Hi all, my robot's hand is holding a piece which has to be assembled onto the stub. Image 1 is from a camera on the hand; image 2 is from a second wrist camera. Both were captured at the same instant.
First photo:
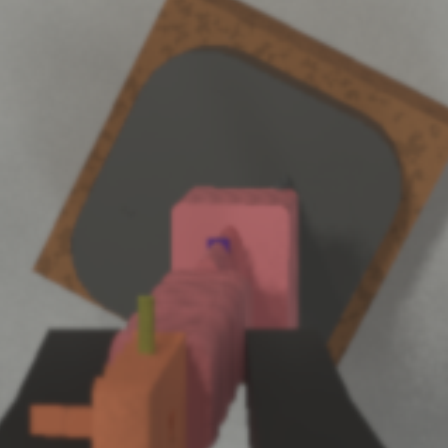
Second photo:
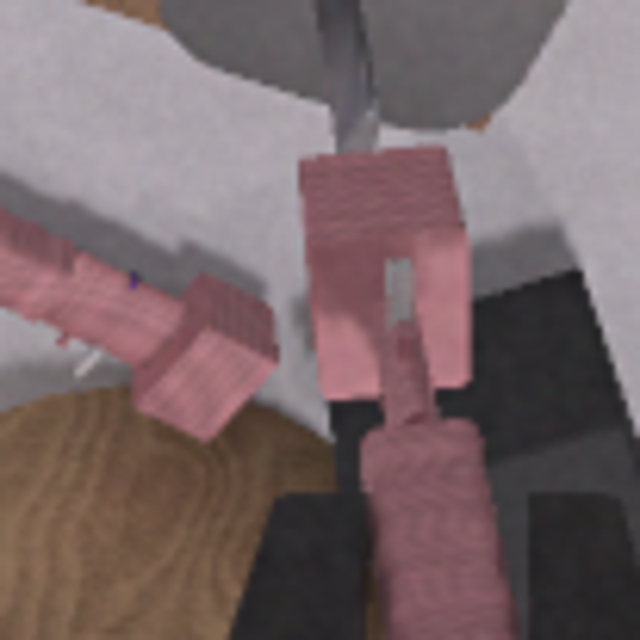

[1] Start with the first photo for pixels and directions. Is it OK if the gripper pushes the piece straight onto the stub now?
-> Not yet. Twist the piece 27° clockwise, as seen from its rear end. Then push it straight on.

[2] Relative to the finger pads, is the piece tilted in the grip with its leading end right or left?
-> right

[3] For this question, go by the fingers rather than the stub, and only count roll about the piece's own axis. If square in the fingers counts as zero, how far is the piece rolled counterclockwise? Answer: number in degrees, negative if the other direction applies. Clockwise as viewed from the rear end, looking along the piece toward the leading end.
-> 0

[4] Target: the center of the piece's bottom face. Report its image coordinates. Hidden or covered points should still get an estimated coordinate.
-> [242, 262]

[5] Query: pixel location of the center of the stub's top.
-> [255, 240]

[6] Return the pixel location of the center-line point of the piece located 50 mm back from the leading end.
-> [163, 393]

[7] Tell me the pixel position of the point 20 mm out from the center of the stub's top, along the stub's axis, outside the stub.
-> [235, 280]

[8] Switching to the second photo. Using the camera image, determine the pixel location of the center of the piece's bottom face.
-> [376, 228]

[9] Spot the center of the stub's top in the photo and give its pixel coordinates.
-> [360, 146]

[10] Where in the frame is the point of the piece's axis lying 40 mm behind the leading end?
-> [445, 605]

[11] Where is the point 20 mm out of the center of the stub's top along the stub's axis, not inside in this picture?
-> [385, 295]

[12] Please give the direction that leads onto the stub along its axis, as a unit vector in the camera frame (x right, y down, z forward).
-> [-0.15, -0.63, 0.76]

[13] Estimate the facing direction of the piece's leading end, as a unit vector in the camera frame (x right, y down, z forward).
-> [-0.16, -0.65, 0.75]

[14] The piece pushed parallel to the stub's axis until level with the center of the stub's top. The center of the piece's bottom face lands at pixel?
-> [362, 146]

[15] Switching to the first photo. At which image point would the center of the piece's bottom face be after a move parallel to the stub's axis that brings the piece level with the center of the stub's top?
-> [253, 240]

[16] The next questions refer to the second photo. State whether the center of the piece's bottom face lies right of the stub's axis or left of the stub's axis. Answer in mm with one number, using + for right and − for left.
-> 0
